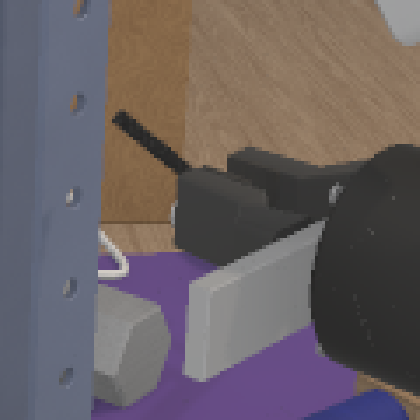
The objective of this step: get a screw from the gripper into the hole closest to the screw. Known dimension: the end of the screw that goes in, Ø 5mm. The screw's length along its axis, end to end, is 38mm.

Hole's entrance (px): (78, 104)

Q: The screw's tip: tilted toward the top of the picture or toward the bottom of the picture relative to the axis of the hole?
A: Up

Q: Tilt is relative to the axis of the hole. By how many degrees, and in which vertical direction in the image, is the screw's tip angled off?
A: 20.4° up

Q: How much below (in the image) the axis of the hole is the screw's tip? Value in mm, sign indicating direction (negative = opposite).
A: -0.6
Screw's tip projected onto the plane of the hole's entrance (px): (80, 102)
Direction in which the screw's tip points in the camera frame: [-0.75, -0.61, 0.27]
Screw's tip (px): (117, 115)
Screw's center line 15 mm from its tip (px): (160, 150)
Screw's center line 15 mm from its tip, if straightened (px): (160, 129)
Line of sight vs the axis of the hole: 51.9°

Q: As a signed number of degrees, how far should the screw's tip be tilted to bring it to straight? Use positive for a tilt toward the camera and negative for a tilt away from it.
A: -26.0°
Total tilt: 32.6°
